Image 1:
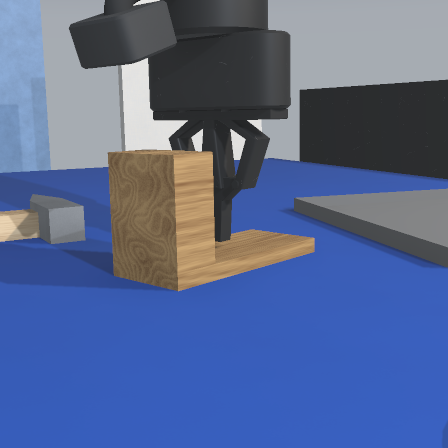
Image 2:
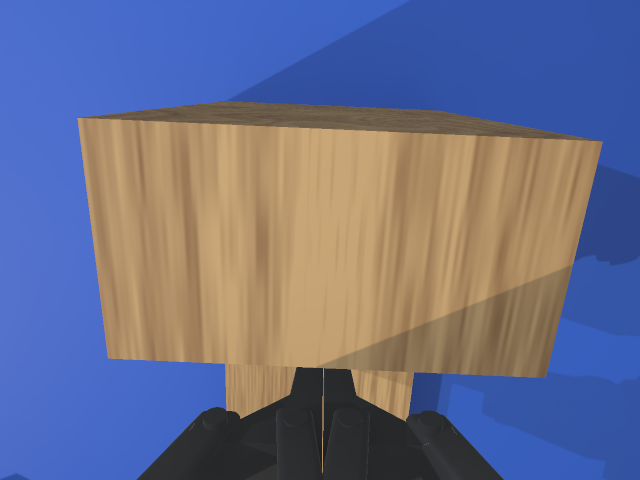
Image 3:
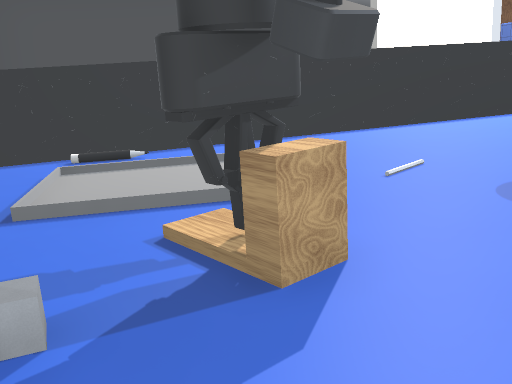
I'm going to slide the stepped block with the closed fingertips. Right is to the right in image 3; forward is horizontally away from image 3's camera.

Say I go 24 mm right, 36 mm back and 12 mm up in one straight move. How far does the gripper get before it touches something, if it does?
About 26 mm
